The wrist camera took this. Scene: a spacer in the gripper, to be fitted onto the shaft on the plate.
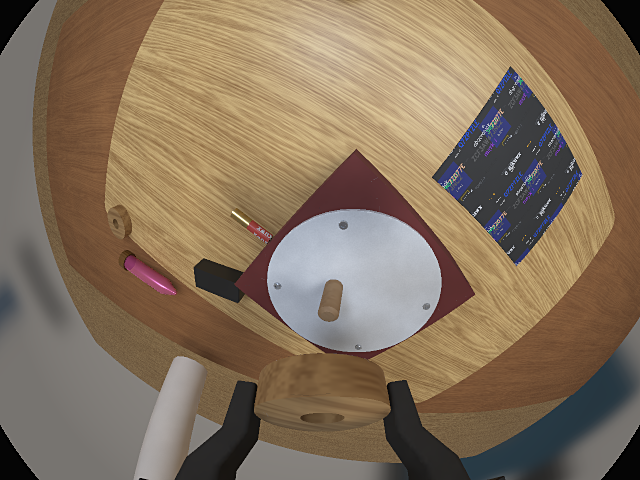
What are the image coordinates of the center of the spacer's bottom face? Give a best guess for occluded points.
(322, 383)
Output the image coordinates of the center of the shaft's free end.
(327, 316)
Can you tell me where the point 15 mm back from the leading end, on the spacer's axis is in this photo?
(322, 418)
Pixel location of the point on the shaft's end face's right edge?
(334, 318)
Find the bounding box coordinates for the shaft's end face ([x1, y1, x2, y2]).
[320, 311, 334, 321]
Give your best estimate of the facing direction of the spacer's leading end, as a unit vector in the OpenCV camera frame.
[0.00, -0.50, 0.87]
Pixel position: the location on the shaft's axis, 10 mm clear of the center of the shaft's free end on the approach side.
(324, 330)
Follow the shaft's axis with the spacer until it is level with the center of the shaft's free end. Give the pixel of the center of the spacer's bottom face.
(335, 313)
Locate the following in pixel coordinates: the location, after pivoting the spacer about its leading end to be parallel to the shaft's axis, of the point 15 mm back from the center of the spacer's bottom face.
(315, 416)
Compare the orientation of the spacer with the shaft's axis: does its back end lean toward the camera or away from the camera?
Away
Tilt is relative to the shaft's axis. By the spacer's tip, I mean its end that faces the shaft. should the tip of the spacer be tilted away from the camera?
yes
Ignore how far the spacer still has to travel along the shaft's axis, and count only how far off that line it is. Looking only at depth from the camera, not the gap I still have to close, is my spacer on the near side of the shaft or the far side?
It's on the near side.
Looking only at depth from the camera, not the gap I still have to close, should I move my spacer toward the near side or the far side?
Toward the far side.
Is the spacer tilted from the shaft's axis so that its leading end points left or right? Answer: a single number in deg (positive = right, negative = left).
-10
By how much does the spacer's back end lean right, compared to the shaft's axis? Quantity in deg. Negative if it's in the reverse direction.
+10
